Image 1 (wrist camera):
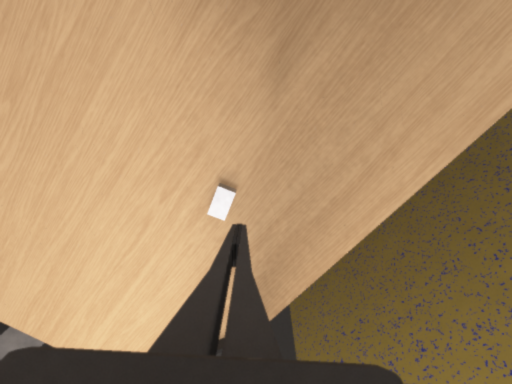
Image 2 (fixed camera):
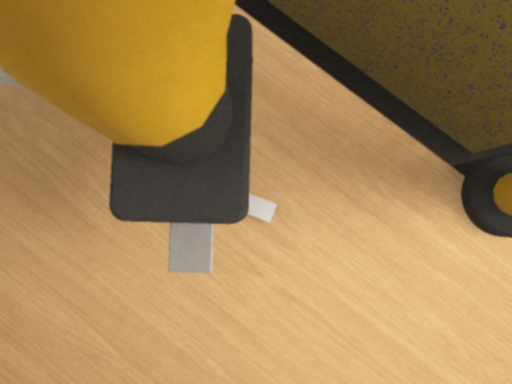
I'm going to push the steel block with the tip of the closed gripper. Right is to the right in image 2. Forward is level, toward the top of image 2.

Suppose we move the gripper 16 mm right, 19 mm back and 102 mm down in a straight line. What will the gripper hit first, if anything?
Nothing
